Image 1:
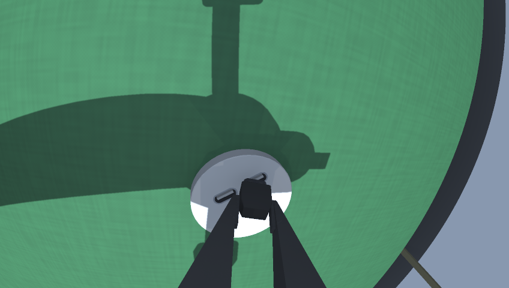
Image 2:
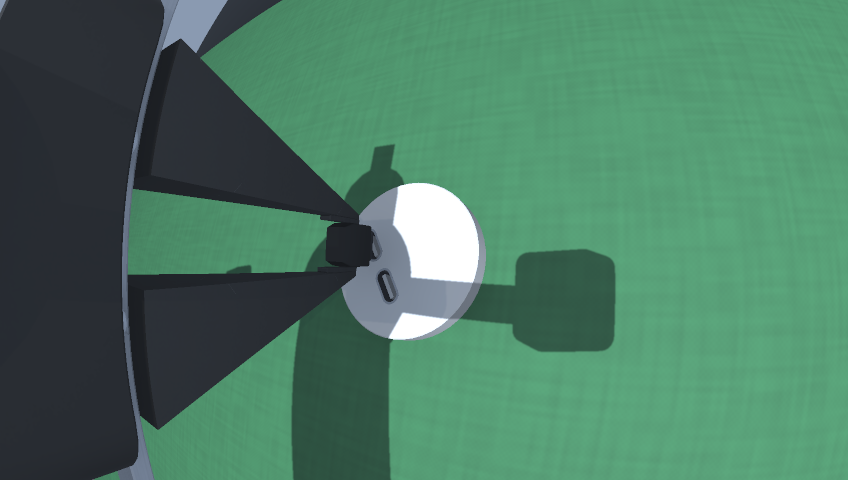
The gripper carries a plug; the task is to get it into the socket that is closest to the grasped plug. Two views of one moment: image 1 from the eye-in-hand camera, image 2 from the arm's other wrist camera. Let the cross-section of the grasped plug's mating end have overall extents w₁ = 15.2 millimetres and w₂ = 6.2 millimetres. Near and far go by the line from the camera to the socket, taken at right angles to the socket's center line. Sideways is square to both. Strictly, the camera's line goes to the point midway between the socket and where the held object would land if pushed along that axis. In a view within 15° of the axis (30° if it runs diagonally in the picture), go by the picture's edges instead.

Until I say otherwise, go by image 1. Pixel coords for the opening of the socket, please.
(255, 180)
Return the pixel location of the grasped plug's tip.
(254, 182)
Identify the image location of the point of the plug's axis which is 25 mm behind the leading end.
(254, 210)
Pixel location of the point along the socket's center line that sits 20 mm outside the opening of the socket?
(264, 198)
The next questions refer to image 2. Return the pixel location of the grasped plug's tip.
(367, 246)
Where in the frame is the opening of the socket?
(371, 244)
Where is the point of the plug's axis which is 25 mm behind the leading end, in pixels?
(337, 244)
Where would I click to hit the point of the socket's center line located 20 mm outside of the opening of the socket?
(345, 232)
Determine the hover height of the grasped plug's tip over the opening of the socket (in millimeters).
3 mm
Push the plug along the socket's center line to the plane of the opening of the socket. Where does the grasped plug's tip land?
(370, 247)
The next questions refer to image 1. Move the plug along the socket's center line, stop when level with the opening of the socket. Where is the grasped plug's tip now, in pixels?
(253, 180)
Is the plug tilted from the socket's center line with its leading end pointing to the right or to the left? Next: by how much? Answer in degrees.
right, 16 degrees
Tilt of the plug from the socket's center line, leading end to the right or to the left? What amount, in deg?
right, 16 degrees
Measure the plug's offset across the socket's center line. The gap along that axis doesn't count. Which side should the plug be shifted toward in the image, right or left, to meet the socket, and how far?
Right, 1 mm
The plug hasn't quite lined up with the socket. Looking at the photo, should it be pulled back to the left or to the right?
It should be pulled back to the right.
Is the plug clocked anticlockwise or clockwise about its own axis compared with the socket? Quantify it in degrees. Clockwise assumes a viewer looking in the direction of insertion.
clockwise, 34 degrees
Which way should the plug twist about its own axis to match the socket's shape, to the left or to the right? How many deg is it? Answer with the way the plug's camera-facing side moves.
left, 34 degrees
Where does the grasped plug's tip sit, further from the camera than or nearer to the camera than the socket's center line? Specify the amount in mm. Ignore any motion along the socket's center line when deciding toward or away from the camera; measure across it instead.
nearer, 1 mm
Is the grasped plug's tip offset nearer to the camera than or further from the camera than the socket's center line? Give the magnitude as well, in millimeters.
nearer, 1 mm
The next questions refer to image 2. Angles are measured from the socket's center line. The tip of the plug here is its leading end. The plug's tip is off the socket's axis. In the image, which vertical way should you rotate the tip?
Down
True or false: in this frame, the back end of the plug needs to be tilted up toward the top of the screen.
True
